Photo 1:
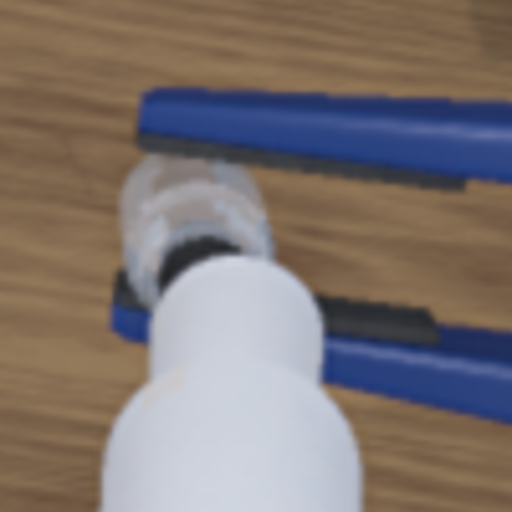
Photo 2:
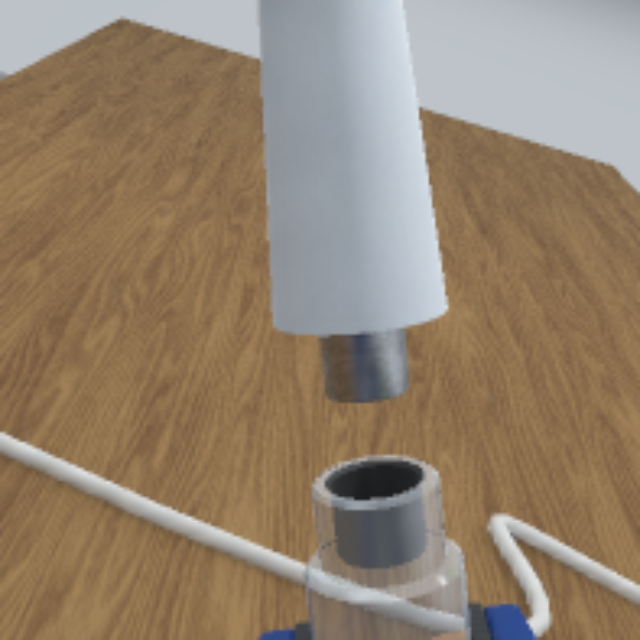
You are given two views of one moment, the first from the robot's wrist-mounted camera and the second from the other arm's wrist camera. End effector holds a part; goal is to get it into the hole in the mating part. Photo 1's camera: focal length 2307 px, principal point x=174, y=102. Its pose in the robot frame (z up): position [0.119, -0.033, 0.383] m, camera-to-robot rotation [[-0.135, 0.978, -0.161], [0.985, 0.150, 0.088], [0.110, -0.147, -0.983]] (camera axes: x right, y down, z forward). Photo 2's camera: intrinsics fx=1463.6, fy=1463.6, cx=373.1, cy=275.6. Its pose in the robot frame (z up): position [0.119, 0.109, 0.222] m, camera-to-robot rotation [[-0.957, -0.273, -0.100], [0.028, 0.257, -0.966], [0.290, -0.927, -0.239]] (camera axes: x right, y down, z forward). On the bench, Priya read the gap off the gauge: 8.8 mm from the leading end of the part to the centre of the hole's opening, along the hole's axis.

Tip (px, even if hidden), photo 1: x=237, y=315
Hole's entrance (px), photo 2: x=374, y=478

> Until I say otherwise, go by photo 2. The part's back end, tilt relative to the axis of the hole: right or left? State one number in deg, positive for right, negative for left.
0

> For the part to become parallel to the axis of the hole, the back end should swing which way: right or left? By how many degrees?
0°
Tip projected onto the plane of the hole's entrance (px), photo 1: x=230, y=283
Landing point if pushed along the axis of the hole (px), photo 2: x=377, y=489
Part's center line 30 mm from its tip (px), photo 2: x=332, y=32
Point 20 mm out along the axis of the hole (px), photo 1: x=220, y=358

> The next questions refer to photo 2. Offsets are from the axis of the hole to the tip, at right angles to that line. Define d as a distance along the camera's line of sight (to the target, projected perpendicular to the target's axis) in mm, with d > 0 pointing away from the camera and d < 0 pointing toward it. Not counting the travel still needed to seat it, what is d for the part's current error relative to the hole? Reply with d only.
-2.3

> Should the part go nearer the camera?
No

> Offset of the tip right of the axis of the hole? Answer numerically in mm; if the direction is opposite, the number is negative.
0.2
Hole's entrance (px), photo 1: x=204, y=282
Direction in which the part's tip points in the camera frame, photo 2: [0.09, 0.98, 0.17]

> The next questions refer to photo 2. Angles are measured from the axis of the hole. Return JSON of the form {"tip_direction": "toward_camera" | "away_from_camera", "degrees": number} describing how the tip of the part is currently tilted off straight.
{"tip_direction": "toward_camera", "degrees": 5}
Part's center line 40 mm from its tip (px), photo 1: x=231, y=489
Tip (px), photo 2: x=367, y=392
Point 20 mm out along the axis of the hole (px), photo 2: x=351, y=257

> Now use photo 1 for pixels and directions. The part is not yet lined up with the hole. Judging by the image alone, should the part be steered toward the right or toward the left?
Toward the left

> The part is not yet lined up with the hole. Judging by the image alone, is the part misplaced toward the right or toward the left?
Toward the right

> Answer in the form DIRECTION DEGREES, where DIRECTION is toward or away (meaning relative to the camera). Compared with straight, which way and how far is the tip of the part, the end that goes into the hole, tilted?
away 2

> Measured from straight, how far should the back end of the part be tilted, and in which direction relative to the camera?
2°, away from the camera
